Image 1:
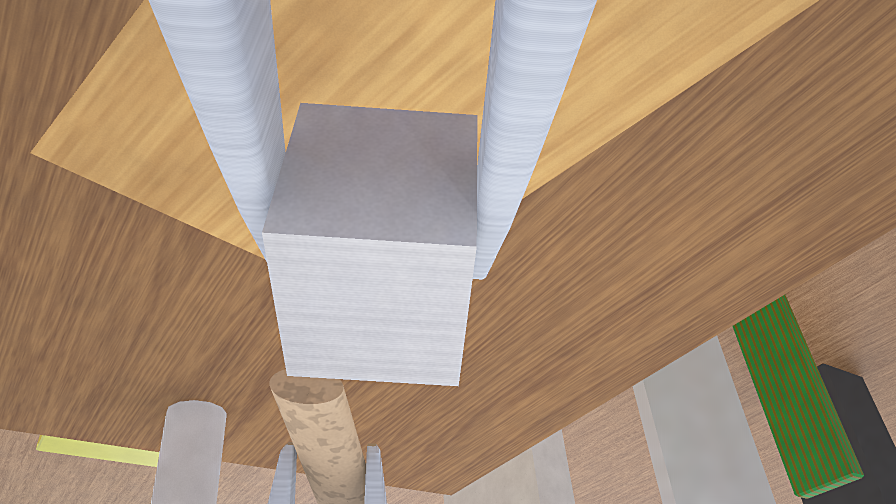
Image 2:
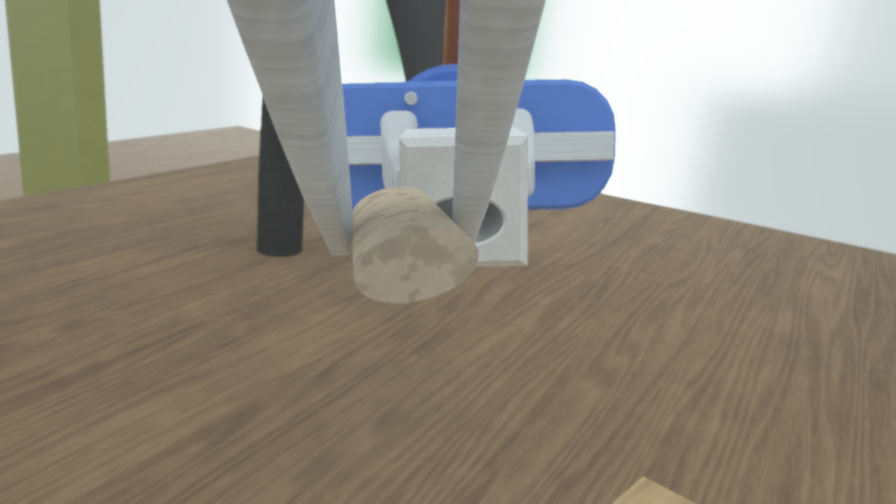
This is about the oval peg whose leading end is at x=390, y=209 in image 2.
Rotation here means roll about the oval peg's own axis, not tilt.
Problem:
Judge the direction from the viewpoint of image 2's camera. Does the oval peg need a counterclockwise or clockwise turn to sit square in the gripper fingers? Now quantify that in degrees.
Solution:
clockwise, 15.2°
